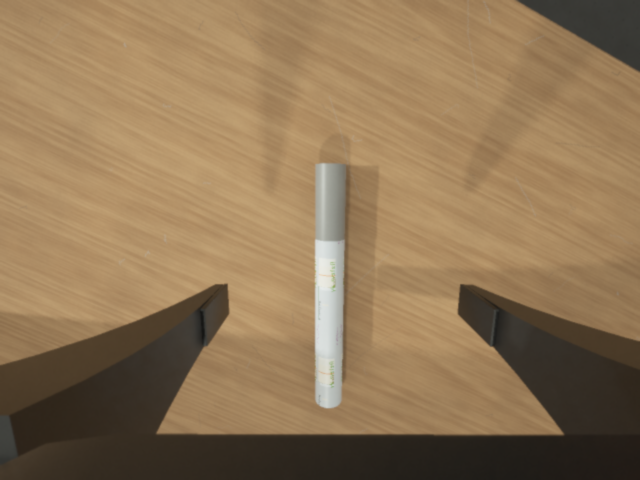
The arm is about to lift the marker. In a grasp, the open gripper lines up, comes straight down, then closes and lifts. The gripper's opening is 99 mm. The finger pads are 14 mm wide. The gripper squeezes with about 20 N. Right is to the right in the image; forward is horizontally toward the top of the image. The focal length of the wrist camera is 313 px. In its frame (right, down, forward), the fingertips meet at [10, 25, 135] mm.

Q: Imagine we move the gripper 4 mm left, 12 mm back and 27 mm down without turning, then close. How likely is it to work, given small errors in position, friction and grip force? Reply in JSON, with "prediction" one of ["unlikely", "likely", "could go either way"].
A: {"prediction": "unlikely"}

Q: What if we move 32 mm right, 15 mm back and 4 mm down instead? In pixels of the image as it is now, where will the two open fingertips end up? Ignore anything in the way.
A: [304, 326] and [522, 326]

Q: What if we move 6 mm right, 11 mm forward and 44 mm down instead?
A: [260, 251] and [436, 251]

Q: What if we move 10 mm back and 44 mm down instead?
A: [251, 286] and [423, 286]

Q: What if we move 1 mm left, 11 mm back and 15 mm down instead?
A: [236, 309] and [440, 309]
